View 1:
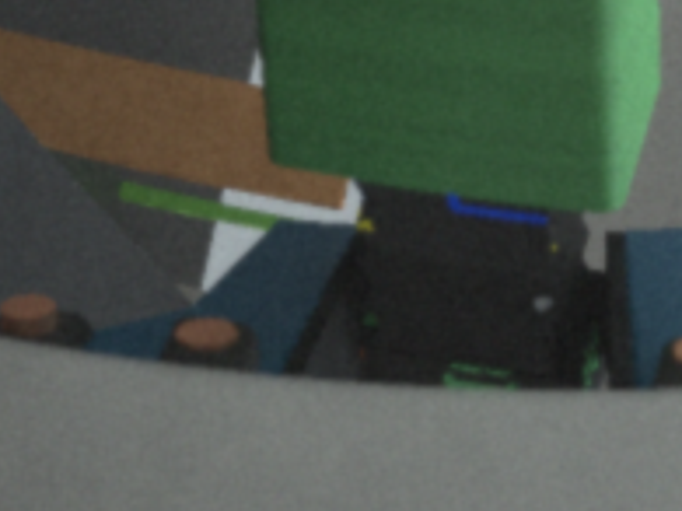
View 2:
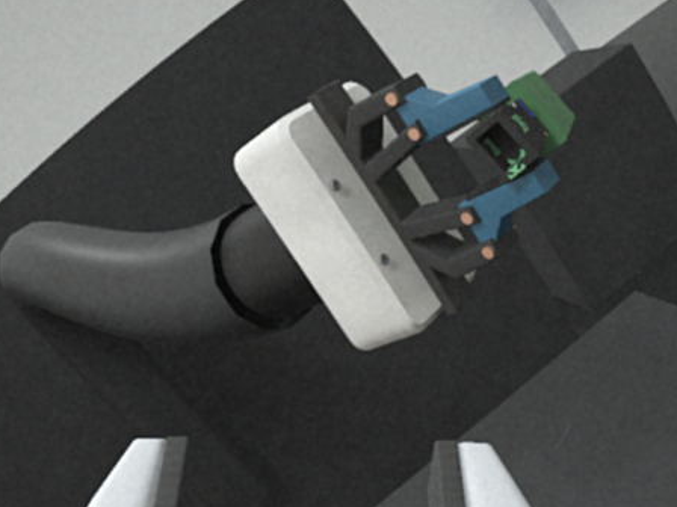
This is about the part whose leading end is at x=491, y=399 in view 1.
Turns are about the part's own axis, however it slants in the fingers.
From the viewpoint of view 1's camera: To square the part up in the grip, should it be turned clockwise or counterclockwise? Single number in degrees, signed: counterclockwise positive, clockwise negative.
11.3
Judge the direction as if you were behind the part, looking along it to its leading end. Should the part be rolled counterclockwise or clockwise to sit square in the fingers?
counterclockwise
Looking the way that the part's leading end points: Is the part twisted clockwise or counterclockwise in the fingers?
clockwise
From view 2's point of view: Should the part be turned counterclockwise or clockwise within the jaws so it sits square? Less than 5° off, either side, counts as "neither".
clockwise
